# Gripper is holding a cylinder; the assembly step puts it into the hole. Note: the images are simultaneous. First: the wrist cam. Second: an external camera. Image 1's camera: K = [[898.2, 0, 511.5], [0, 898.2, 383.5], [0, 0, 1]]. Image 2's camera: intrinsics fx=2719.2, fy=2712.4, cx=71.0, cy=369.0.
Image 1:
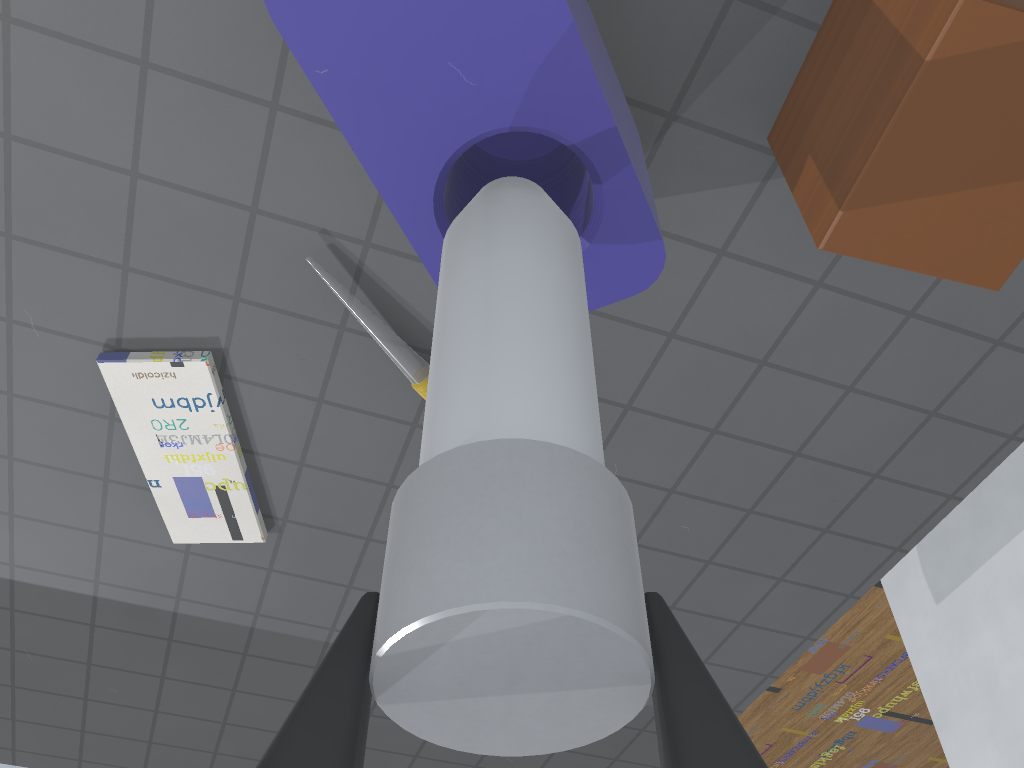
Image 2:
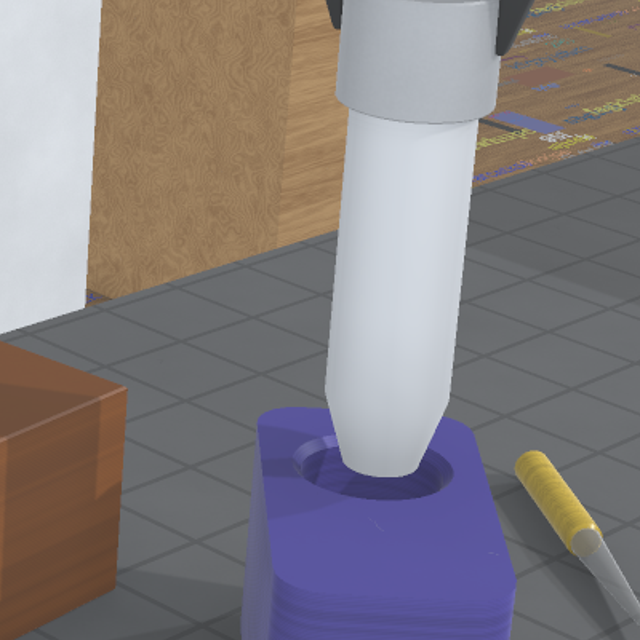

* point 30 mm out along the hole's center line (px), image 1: (519, 291)
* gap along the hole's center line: 1.1 mm
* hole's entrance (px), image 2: (372, 466)
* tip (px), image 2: (380, 461)
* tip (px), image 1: (511, 212)
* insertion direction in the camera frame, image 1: [0.00, -0.66, 0.75]
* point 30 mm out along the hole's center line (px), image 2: (385, 339)
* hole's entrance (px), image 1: (518, 206)
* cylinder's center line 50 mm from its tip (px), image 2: (400, 247)
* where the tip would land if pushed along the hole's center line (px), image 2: (379, 466)
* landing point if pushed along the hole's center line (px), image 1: (512, 209)
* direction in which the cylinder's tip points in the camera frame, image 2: [-0.04, 0.92, 0.38]
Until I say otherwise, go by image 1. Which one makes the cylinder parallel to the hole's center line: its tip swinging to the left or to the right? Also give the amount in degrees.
0°
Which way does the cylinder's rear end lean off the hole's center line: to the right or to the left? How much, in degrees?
0°
